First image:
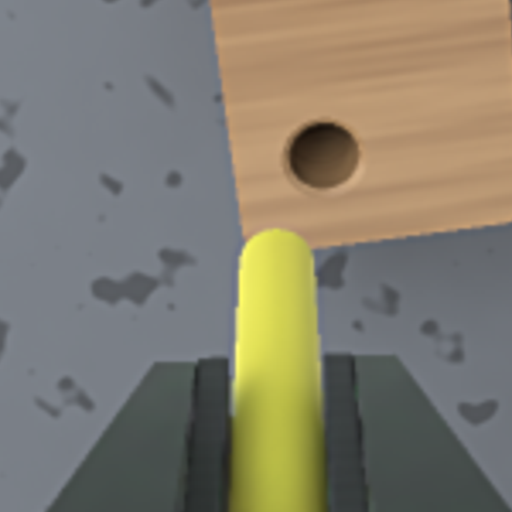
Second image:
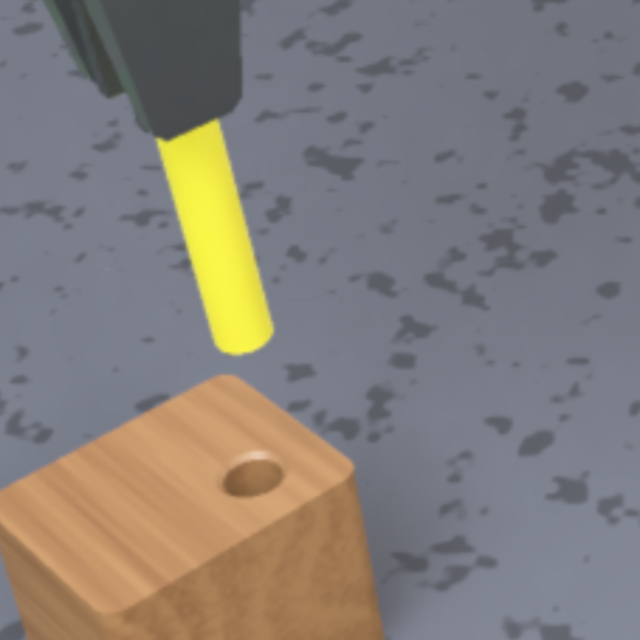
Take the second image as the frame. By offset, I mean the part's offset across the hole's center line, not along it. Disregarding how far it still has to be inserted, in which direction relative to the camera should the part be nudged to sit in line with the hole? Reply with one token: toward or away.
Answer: away
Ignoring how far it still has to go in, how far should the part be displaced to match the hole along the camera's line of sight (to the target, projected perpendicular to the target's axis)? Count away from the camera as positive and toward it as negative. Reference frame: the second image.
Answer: +5.7 mm
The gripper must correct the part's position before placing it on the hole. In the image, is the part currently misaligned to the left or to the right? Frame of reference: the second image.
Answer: To the right
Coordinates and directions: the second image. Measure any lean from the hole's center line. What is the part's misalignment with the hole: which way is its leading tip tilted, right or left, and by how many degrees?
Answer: Right, 3 degrees
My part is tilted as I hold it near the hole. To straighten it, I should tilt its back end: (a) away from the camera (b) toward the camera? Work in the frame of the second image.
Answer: a
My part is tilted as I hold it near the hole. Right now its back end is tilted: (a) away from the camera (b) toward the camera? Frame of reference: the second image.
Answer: b
